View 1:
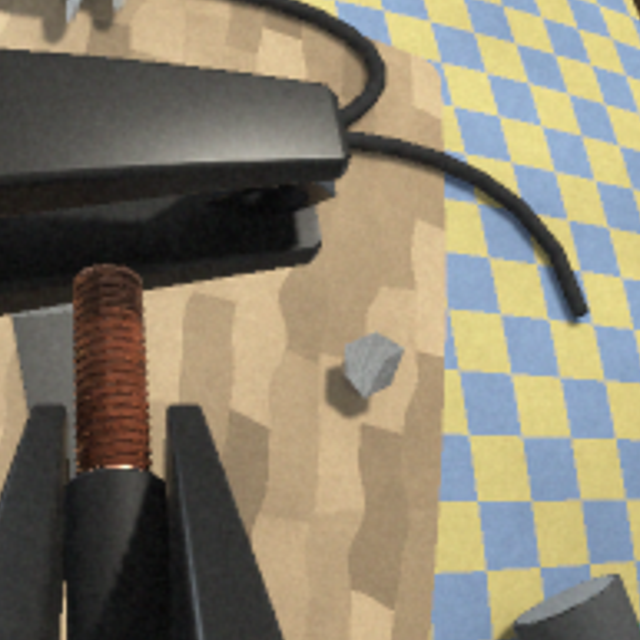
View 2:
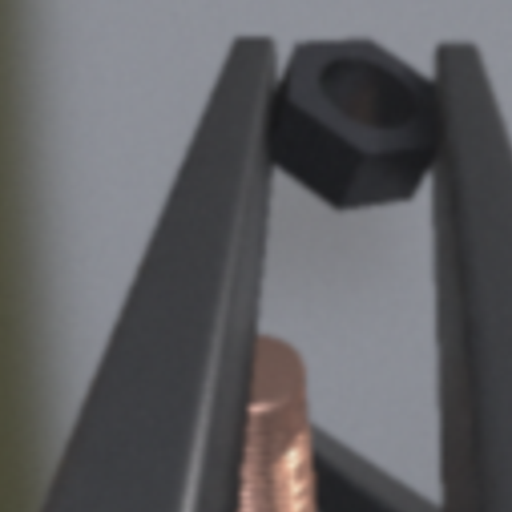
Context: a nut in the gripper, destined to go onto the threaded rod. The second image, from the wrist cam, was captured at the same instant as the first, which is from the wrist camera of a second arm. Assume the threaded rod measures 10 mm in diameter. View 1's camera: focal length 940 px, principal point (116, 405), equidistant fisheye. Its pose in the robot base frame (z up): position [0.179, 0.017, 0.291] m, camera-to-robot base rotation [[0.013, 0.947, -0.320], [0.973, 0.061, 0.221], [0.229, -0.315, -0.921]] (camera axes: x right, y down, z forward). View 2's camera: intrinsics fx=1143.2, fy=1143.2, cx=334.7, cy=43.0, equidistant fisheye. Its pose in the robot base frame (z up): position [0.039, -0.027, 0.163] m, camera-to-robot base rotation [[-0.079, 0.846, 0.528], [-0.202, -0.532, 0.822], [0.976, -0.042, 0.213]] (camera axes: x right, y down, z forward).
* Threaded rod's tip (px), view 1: (107, 281)
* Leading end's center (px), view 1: (272, 200)
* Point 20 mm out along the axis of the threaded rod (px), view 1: (103, 169)
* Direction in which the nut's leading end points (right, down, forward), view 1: [0.09, 0.99, -0.06]
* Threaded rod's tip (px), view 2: (253, 369)
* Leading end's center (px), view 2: (339, 151)
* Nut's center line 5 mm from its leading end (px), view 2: (356, 117)
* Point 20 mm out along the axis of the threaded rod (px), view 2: (238, 211)
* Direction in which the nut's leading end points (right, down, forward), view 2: [-0.33, 0.75, 0.57]
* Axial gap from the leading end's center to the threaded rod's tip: 8.0 mm
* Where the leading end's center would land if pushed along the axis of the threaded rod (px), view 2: (340, 208)
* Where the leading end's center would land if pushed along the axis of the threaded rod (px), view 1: (279, 248)

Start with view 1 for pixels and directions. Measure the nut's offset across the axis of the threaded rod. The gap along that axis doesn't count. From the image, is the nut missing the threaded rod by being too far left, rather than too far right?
No

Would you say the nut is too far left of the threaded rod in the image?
No

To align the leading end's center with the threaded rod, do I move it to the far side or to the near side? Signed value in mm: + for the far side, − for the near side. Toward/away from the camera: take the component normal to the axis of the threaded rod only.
4.9

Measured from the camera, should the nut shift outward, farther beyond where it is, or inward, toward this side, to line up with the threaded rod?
Outward

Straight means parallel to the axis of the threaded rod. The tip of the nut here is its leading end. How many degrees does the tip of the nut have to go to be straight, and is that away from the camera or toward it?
20°, toward the camera

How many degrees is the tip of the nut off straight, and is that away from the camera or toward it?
20°, away from the camera

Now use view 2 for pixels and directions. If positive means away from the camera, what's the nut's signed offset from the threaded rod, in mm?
+22.5 mm

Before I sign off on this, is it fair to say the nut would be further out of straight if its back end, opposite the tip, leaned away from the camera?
No
